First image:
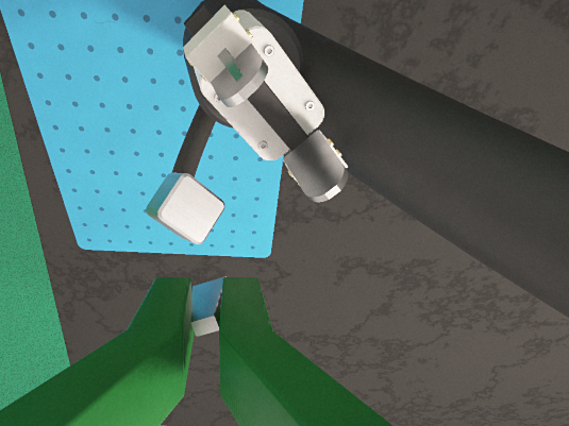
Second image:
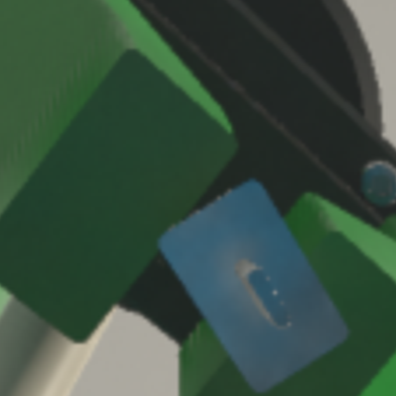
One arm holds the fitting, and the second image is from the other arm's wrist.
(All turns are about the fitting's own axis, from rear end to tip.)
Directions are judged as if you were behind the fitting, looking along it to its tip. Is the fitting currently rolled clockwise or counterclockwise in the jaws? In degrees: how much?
19° counterclockwise
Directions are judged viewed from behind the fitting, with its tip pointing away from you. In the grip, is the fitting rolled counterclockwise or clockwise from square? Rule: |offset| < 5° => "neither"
Counterclockwise
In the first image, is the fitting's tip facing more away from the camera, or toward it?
Away
